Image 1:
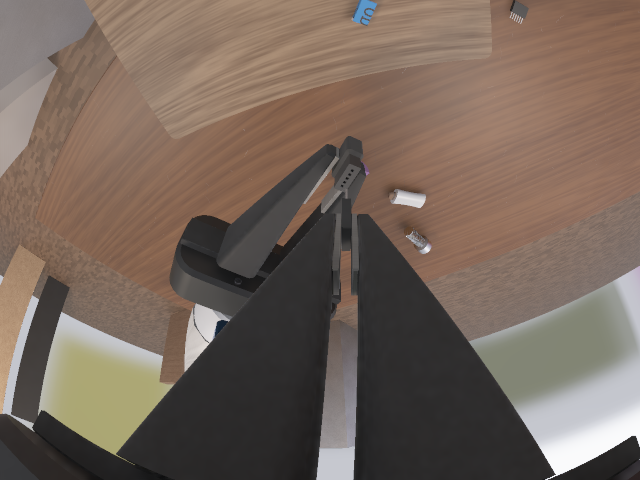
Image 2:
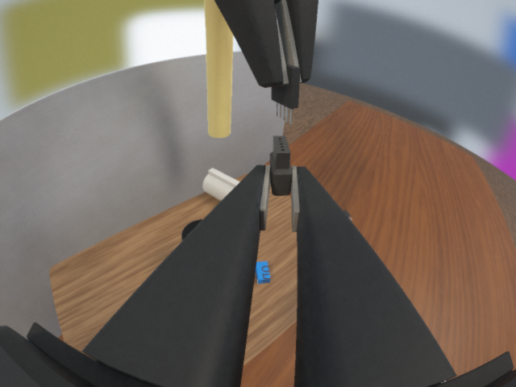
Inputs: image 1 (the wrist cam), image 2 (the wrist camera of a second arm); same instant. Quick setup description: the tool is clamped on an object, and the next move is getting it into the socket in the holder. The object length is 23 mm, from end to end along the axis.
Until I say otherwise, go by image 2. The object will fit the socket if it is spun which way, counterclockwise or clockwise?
clockwise

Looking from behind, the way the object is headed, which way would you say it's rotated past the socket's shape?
Counterclockwise.

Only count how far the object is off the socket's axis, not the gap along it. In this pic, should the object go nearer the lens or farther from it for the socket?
Farther

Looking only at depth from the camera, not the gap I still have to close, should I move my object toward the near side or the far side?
Toward the far side.
